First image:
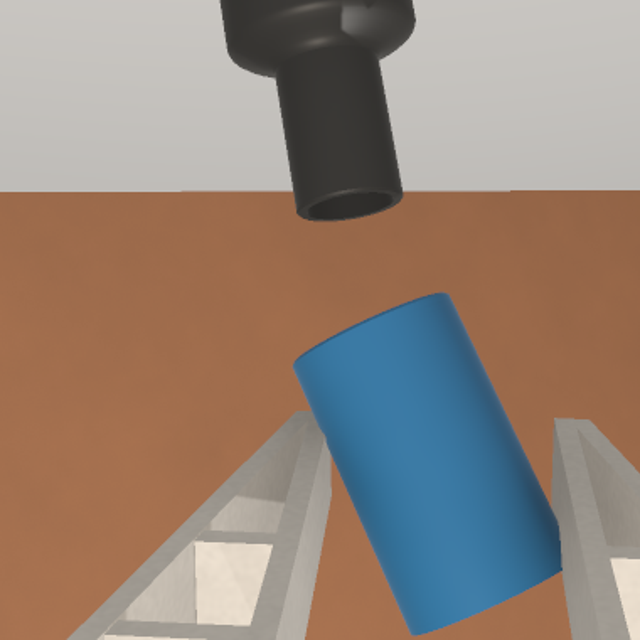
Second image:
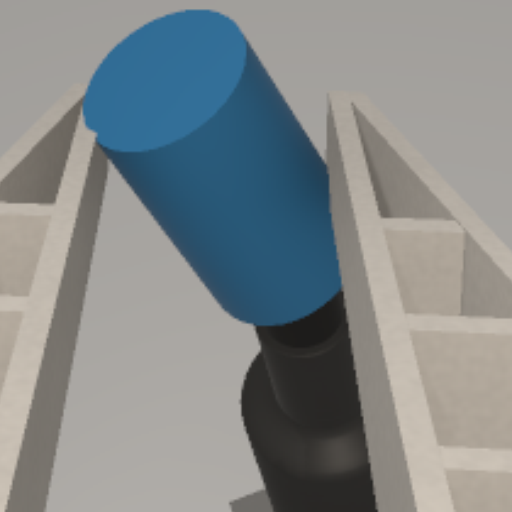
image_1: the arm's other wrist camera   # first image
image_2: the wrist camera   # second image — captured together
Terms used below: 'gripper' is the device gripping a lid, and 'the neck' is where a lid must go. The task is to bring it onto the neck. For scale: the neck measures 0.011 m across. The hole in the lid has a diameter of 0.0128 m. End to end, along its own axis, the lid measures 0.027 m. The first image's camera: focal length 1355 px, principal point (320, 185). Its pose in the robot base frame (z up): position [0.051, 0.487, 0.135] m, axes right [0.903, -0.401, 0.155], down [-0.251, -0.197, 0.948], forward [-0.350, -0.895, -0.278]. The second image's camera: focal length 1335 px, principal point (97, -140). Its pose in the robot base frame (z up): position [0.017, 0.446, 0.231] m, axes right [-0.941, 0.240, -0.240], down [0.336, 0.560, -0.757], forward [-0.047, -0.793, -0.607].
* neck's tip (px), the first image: (350, 206)
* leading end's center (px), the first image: (370, 328)
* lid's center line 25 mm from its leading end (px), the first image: (481, 571)
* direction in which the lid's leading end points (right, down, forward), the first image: [-0.41, -0.88, 0.23]
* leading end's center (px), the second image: (284, 253)
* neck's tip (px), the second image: (301, 310)
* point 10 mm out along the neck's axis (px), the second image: (287, 257)
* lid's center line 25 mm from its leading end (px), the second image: (174, 95)
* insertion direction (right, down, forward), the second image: [0.24, 0.76, 0.61]
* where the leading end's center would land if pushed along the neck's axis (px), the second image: (303, 322)
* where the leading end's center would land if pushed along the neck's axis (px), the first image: (348, 202)

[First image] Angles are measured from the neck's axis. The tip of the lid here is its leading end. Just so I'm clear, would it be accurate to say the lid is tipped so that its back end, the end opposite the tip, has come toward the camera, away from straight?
No

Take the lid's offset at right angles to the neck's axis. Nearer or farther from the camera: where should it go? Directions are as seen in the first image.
farther

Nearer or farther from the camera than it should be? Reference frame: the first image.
nearer

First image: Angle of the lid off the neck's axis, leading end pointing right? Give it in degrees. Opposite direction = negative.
-15

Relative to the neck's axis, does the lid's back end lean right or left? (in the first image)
right

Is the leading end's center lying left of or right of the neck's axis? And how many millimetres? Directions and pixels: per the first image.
0 mm
